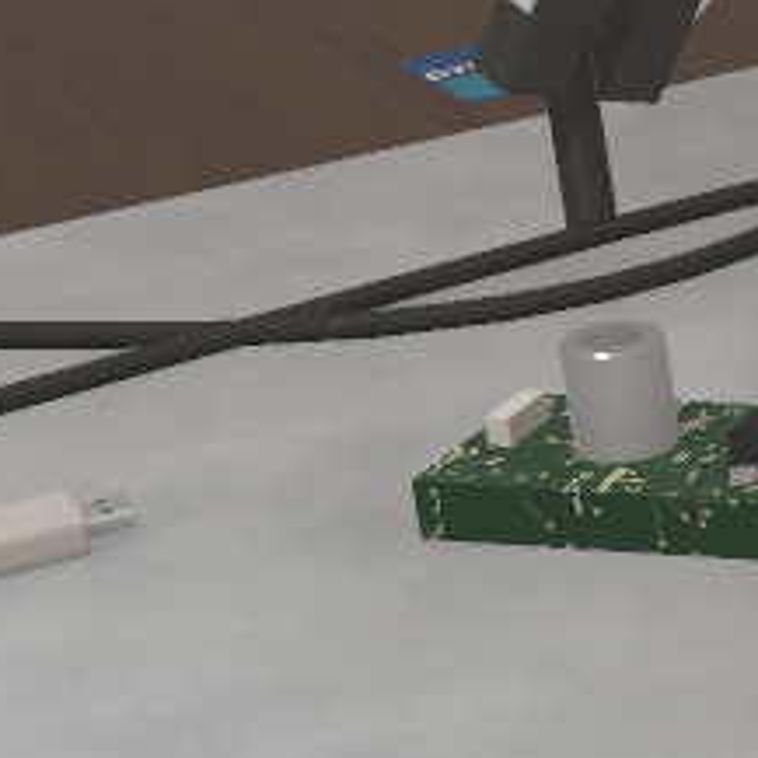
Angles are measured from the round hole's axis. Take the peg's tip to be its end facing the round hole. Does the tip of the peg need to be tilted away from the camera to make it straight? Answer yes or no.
yes
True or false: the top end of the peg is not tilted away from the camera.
False
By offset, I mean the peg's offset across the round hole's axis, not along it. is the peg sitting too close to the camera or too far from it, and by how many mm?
too far from the camera, 3 mm
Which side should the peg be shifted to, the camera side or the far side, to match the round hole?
The camera side, 3 mm.
